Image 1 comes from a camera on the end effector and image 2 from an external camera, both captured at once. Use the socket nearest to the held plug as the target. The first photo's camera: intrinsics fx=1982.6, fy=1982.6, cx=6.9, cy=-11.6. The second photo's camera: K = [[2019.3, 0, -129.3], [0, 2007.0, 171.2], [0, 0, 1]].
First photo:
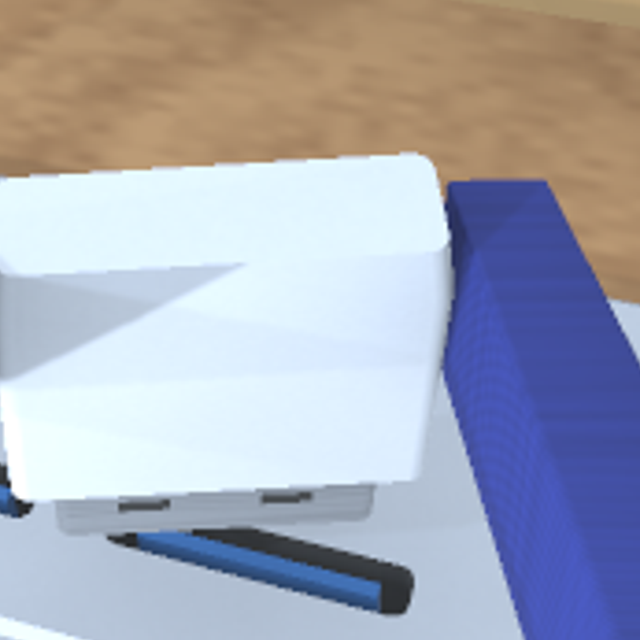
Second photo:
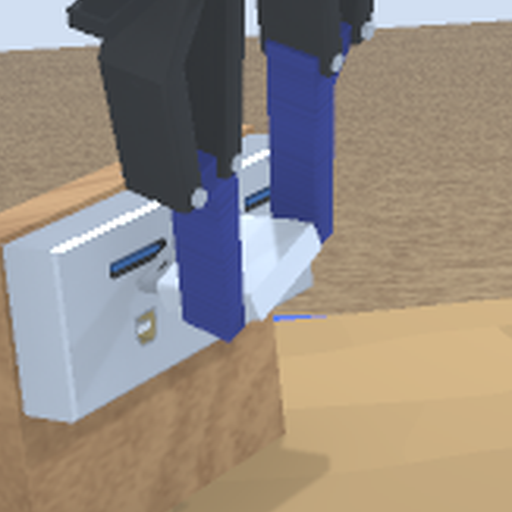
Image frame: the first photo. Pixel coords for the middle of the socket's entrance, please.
(256, 554)
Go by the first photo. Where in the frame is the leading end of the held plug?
(212, 505)
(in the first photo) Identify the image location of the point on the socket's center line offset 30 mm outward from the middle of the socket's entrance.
(237, 355)
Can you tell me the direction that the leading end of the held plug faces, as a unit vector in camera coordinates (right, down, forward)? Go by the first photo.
[0.07, 0.69, 0.72]
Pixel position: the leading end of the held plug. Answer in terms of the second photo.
(163, 257)
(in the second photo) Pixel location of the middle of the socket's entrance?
(138, 258)
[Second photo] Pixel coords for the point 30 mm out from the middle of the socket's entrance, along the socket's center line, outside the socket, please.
(230, 267)
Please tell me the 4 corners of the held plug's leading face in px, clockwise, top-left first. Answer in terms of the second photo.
(186, 221), (192, 234), (139, 294), (133, 281)
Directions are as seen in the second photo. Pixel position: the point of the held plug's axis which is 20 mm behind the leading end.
(221, 264)
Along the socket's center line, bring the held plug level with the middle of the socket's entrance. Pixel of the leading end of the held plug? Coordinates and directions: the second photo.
(146, 256)
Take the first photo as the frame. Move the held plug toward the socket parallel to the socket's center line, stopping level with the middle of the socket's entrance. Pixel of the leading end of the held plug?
(217, 541)
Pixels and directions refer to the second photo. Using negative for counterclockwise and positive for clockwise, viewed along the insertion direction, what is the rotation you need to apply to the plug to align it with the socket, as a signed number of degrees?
+22°
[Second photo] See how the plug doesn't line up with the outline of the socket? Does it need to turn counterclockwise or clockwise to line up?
clockwise
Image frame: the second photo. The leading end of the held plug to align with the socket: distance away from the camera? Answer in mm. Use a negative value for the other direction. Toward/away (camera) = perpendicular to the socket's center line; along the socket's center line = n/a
-3.6
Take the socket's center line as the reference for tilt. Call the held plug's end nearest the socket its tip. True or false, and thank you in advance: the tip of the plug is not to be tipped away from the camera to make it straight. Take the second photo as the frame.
True
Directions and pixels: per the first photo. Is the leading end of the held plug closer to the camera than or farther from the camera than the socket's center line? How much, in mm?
1.6 mm farther
